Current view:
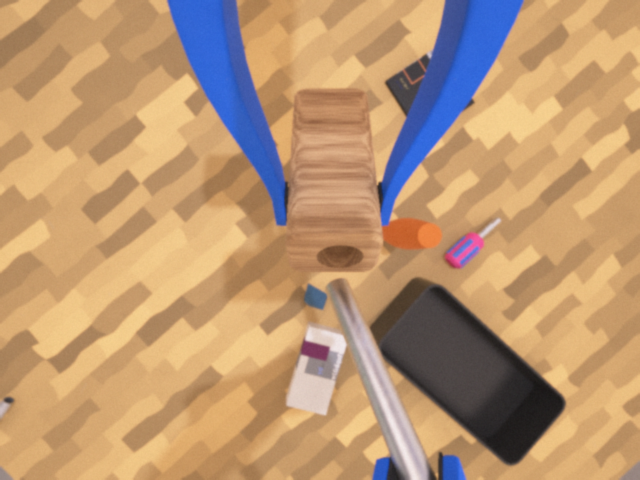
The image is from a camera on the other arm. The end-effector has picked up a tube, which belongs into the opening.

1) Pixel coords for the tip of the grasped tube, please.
(336, 285)
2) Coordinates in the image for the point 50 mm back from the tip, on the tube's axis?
(388, 407)
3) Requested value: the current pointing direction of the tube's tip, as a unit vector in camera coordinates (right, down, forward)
[-0.31, -0.72, 0.62]
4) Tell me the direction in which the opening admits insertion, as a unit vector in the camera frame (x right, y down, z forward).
[0.00, -0.85, 0.52]
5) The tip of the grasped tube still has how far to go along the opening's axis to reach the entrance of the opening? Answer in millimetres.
2 mm
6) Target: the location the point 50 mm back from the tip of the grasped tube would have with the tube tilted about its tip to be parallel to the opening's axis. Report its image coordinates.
(340, 420)
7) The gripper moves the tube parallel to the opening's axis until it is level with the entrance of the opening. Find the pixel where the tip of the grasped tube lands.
(336, 281)
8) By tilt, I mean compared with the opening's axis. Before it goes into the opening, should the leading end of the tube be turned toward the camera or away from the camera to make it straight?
toward
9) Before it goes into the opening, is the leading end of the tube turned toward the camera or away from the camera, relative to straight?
away
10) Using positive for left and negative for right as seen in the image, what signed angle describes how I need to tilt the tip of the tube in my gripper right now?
-19°
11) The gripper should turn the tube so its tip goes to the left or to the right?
So the tip goes to the right.
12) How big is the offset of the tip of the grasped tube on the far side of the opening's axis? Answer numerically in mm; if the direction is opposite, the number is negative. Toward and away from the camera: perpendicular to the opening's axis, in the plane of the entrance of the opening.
21
